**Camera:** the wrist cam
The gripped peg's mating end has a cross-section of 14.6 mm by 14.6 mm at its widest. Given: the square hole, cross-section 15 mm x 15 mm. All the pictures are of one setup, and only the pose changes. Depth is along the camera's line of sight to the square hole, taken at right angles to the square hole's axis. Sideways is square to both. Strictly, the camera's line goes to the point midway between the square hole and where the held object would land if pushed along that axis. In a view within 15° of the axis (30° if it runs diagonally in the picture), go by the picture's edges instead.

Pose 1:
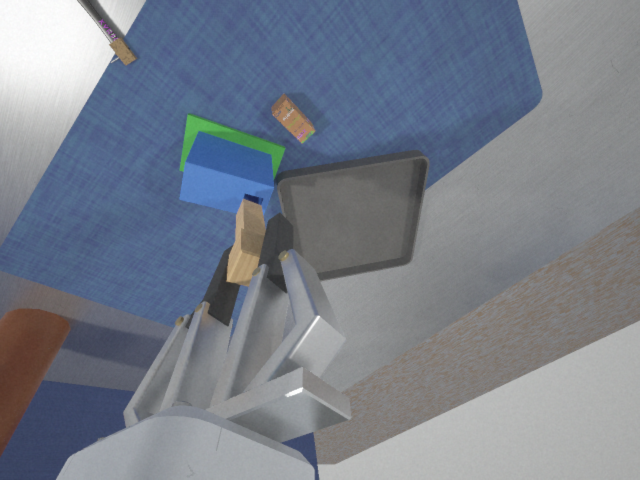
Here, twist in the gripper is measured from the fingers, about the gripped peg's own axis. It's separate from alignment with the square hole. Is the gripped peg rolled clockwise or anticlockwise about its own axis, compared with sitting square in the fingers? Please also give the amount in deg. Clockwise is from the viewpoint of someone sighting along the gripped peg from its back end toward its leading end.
anticlockwise, 24 deg
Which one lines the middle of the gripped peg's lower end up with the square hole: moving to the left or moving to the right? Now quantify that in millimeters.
right, 2.0 mm
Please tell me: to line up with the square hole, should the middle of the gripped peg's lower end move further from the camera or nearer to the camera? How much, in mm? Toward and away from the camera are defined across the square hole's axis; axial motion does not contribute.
further, 1.7 mm
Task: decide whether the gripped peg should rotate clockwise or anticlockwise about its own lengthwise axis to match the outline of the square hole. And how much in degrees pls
anticlockwise, 7 deg

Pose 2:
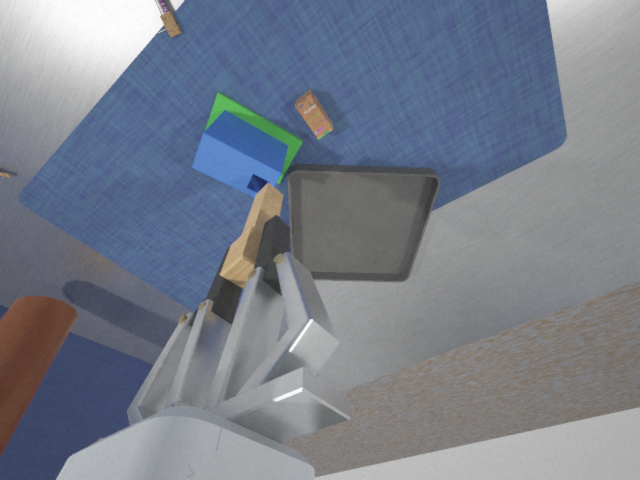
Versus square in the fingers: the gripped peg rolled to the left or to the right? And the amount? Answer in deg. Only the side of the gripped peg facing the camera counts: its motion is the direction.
left, 8 deg
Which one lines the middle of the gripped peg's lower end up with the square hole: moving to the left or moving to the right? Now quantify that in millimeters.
left, 10.8 mm
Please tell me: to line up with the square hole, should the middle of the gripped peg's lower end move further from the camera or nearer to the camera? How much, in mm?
further, 12.2 mm
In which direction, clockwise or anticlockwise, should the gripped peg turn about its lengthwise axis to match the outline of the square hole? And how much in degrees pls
anticlockwise, 14 deg

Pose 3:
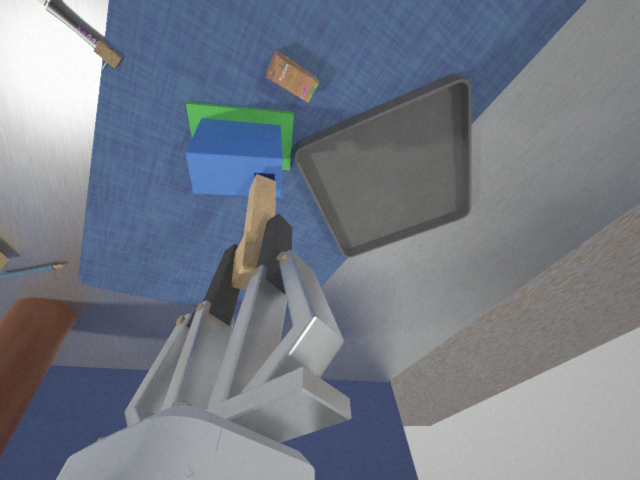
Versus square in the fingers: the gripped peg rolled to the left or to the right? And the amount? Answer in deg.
left, 25 deg
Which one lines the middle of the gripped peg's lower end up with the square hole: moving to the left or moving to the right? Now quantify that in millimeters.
right, 1.2 mm
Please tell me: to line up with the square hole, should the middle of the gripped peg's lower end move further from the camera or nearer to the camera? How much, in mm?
further, 1.4 mm
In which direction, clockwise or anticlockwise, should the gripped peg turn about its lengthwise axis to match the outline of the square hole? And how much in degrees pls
anticlockwise, 21 deg

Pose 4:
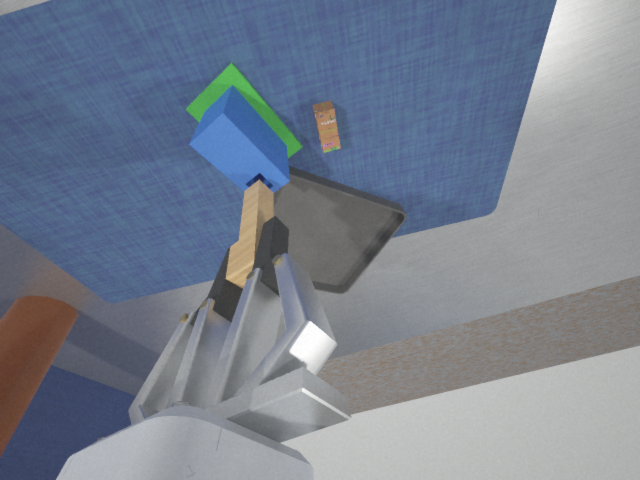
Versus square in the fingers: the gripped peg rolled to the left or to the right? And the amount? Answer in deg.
0 deg
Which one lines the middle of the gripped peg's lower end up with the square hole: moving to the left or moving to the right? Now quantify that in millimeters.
0.0 mm
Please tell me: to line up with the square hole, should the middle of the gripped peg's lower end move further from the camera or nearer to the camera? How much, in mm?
0.0 mm
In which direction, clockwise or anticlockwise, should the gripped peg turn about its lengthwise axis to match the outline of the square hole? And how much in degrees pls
0 deg

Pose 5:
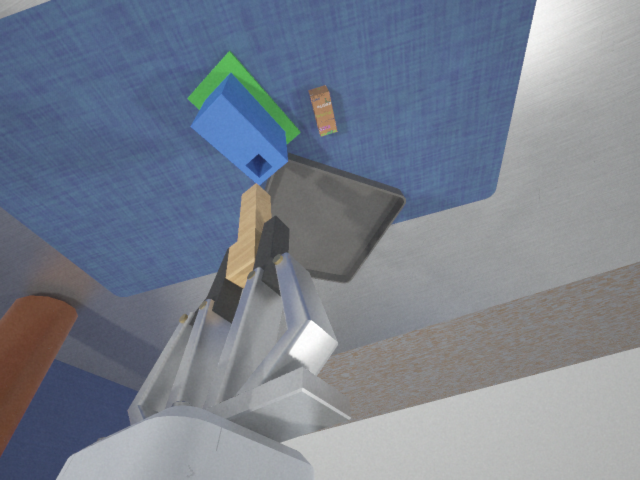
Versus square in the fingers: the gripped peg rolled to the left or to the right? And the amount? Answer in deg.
0 deg
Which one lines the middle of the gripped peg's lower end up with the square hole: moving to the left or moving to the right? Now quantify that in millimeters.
right, 0.6 mm
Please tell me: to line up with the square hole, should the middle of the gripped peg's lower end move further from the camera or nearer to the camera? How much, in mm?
nearer, 10.1 mm
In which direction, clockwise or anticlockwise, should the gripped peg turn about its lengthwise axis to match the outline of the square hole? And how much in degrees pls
anticlockwise, 2 deg

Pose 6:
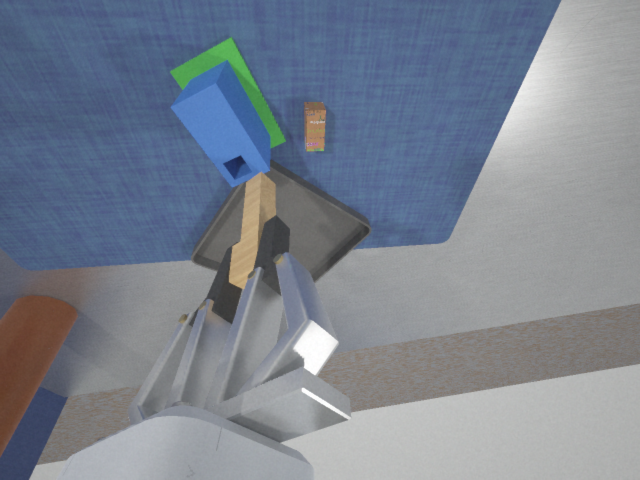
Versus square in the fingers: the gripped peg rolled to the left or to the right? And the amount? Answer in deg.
0 deg
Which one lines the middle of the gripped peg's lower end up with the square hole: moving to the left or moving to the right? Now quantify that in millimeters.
left, 17.3 mm
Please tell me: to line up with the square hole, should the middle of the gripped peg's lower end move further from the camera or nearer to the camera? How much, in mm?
nearer, 2.5 mm
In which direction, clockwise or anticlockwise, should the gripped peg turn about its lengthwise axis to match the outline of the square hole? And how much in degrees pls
clockwise, 14 deg

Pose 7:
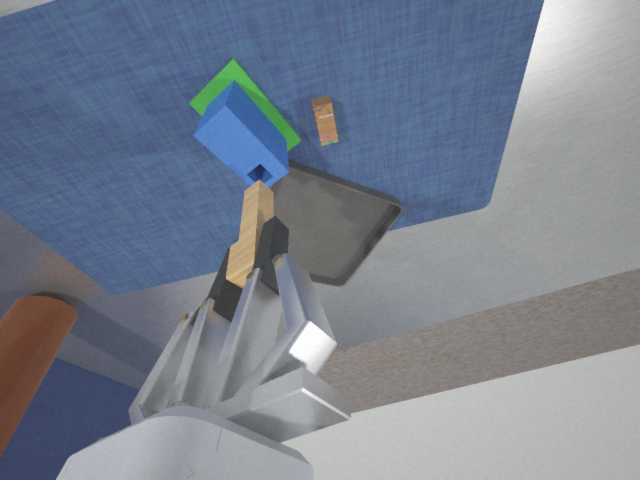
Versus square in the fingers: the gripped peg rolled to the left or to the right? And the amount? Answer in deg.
0 deg
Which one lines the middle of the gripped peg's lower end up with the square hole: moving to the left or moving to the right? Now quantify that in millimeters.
0.0 mm
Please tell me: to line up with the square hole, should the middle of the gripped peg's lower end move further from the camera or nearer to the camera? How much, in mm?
0.0 mm
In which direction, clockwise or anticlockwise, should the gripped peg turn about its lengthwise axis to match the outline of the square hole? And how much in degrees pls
0 deg

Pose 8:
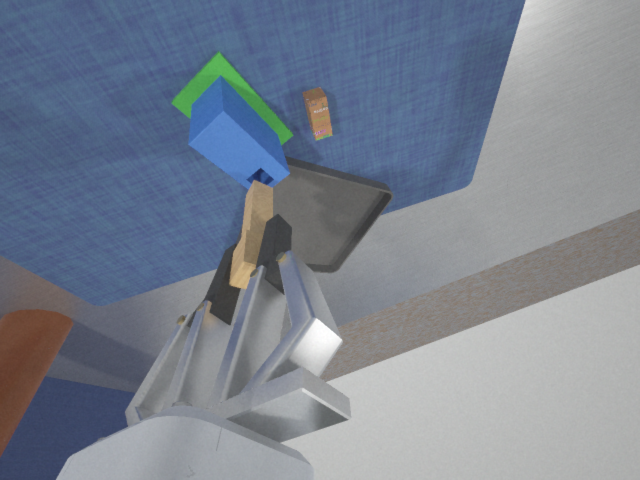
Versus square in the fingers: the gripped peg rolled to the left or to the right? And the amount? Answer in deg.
left, 22 deg
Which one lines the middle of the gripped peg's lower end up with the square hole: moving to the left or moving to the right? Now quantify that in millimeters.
right, 2.2 mm
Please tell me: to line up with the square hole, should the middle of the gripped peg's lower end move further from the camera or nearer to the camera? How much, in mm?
nearer, 1.4 mm
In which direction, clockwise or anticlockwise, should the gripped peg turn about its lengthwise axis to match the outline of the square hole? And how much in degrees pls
clockwise, 22 deg
